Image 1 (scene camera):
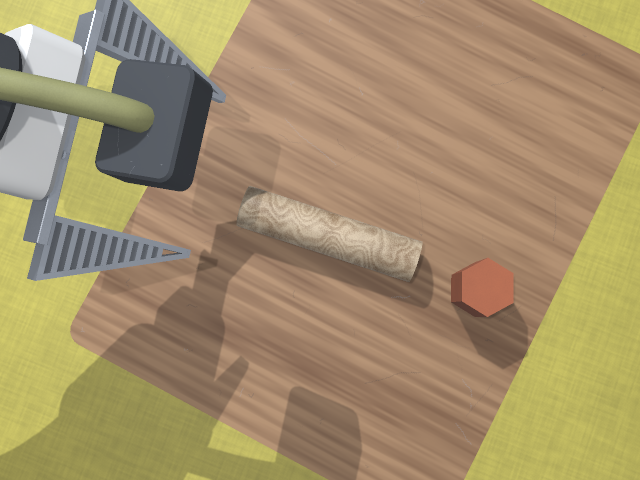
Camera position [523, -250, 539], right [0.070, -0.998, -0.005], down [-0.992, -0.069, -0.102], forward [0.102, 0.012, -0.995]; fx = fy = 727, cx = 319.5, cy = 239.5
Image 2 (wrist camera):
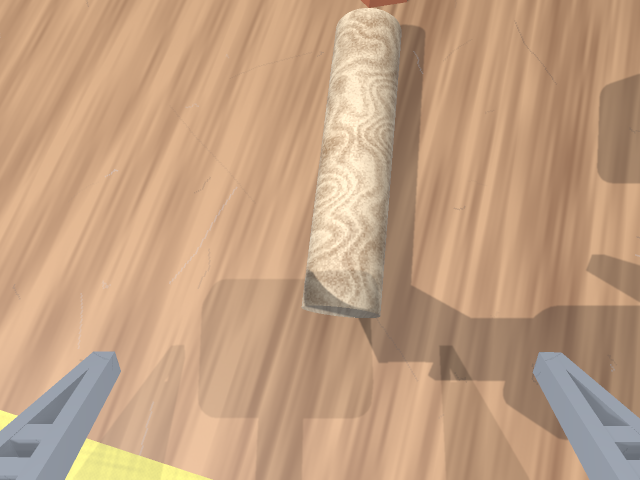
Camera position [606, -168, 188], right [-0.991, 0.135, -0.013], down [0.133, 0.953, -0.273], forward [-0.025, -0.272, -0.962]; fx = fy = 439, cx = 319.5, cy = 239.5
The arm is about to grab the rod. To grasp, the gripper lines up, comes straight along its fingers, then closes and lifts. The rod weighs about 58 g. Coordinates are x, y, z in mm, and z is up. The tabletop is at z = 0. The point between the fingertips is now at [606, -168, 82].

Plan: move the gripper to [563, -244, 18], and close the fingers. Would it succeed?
Yes.

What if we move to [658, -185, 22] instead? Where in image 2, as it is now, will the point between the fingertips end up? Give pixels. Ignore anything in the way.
[179, 337]

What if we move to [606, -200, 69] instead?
[310, 247]

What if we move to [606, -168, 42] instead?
[324, 362]

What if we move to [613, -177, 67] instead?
[293, 333]
